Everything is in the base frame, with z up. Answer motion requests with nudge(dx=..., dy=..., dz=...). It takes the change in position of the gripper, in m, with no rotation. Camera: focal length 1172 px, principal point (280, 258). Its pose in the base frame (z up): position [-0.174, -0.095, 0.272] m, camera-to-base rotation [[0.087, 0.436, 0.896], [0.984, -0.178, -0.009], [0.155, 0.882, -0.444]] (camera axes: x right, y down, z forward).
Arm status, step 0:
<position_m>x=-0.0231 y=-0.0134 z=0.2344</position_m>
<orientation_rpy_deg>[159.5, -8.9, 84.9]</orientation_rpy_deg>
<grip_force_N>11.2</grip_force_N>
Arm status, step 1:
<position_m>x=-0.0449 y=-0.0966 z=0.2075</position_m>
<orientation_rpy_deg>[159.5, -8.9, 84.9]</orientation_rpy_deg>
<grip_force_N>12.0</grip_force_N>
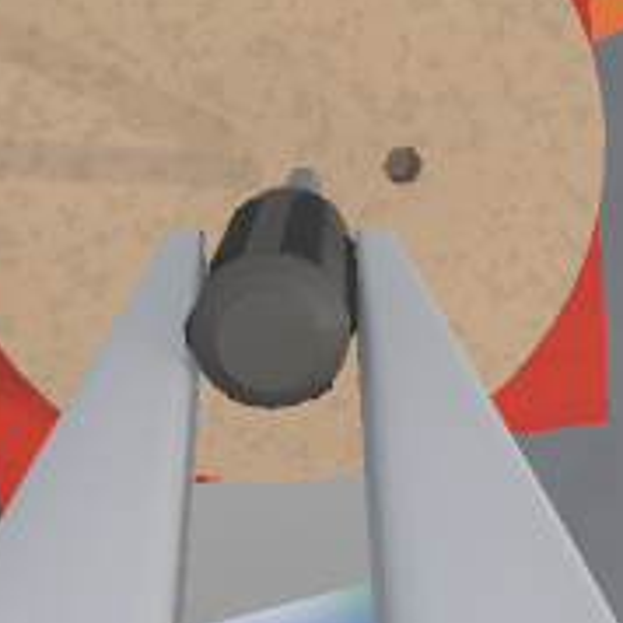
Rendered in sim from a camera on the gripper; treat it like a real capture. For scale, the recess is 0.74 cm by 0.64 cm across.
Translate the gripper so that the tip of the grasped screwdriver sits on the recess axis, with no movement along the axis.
nudge(dx=0.0021, dy=0.0188, dz=0.0003)
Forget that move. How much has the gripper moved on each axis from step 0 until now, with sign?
x=-0.0218 y=-0.0832 z=-0.0269
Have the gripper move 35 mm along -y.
nudge(dx=0.0000, dy=-0.0350, dz=0.0000)
